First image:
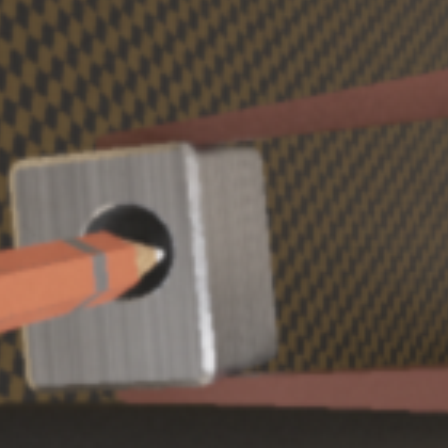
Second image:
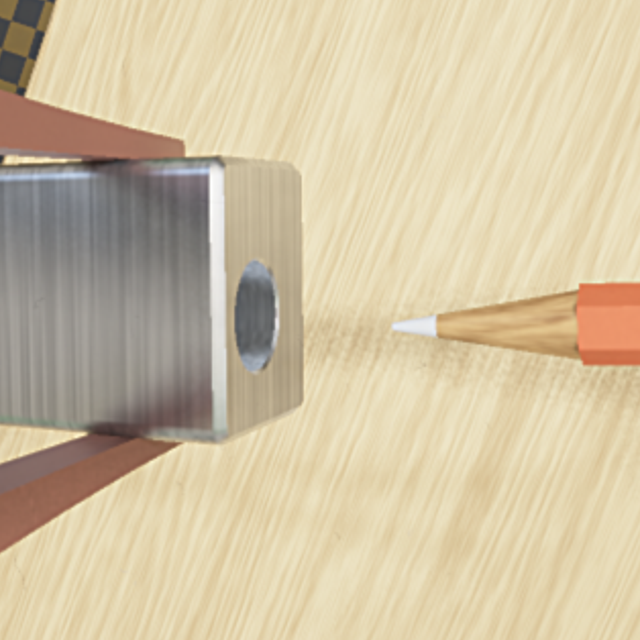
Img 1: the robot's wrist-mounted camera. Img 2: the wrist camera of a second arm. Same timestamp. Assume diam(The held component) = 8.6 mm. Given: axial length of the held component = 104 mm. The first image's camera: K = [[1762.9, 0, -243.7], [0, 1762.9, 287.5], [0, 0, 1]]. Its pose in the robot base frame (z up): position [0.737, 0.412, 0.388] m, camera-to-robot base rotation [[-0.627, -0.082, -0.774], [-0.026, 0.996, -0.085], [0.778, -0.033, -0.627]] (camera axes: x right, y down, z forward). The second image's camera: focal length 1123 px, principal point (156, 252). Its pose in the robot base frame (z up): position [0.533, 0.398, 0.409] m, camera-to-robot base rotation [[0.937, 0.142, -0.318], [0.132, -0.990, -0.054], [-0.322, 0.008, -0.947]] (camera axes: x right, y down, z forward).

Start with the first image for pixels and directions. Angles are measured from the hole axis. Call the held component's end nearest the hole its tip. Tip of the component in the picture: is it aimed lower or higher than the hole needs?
higher

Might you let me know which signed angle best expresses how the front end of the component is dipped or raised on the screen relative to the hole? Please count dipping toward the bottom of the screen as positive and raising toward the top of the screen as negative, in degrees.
-2°

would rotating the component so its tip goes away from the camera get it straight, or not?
yes

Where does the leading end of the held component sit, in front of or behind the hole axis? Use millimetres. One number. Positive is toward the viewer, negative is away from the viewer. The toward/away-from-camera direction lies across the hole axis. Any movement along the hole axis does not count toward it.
11.5
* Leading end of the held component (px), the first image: (160, 253)
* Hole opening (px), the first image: (125, 252)
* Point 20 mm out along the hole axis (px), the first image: (81, 257)
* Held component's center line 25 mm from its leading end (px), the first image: (92, 269)
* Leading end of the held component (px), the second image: (393, 326)
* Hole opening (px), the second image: (257, 315)
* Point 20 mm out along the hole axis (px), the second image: (409, 320)
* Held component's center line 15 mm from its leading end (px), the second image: (533, 325)
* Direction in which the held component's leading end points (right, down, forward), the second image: [-0.90, 0.04, 0.43]
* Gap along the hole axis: 21.3 mm
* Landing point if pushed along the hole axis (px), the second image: (220, 320)
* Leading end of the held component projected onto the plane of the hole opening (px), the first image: (203, 248)
